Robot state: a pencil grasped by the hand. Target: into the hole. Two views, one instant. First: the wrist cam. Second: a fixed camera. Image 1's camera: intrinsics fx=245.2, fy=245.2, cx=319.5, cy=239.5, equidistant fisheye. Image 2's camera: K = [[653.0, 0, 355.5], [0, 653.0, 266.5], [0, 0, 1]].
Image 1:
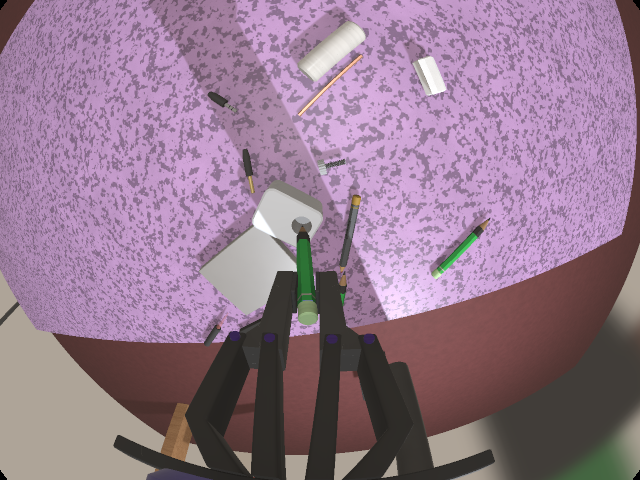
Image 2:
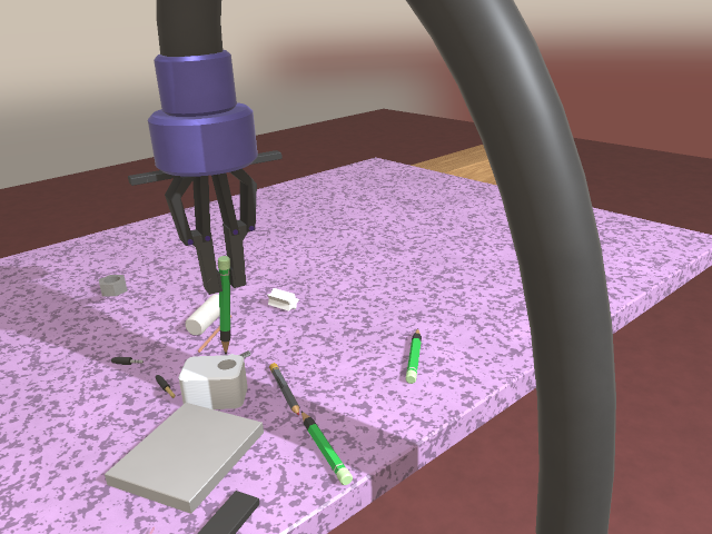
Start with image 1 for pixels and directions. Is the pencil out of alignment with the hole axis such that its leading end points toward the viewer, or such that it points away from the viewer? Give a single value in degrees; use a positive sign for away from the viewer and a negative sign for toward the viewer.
-3.7
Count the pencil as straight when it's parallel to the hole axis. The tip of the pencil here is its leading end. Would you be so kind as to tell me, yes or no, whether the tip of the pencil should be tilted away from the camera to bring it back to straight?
Yes
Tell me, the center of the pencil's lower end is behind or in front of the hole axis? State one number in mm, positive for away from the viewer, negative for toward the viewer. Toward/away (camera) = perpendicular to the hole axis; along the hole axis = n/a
-3.7
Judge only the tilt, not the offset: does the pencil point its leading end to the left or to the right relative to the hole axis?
left
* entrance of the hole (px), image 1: (301, 225)
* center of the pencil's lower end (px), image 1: (302, 225)
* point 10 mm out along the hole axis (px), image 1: (300, 230)
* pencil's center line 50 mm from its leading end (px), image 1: (304, 260)
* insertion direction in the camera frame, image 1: [-0.01, -0.45, 0.89]
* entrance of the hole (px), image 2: (226, 364)
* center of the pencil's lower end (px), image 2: (225, 355)
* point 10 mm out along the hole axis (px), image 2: (225, 355)
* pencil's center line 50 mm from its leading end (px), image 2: (224, 309)
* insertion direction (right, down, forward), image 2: [0.04, 0.91, 0.40]
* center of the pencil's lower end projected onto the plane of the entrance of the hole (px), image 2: (226, 362)
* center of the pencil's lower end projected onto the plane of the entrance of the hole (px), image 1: (302, 222)
